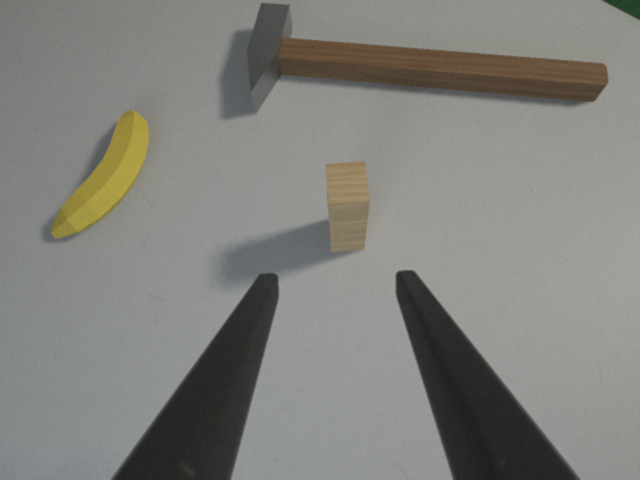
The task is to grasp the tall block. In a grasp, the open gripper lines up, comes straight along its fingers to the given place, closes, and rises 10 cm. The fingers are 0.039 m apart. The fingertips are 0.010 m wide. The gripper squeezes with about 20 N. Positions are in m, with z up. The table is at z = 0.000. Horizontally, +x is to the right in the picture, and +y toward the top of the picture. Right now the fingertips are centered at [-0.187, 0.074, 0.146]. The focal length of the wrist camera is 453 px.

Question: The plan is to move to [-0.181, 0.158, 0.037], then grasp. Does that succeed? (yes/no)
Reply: yes

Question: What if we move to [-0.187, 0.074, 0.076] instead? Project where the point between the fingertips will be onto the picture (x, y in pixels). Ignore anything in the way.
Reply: [338, 331]

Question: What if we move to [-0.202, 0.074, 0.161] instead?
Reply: [285, 269]
